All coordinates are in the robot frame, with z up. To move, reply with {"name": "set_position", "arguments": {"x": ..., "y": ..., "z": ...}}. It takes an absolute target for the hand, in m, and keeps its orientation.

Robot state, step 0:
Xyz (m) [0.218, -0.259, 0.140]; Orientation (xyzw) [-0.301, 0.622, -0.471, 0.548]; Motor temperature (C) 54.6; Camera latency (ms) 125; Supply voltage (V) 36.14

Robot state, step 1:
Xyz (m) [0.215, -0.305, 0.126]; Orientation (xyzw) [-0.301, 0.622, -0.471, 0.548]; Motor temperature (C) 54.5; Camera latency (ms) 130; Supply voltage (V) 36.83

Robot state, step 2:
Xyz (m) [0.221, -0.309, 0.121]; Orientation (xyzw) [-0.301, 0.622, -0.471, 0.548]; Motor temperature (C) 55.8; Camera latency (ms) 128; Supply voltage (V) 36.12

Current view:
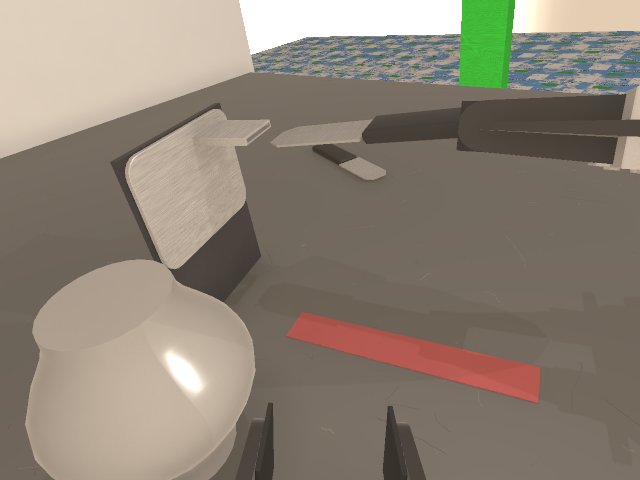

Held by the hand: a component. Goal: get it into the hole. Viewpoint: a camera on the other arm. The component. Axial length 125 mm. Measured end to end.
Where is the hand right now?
[0.221, -0.309, 0.121]
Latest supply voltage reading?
36.12 V
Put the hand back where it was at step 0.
{"name": "set_position", "arguments": {"x": 0.218, "y": -0.259, "z": 0.140}}
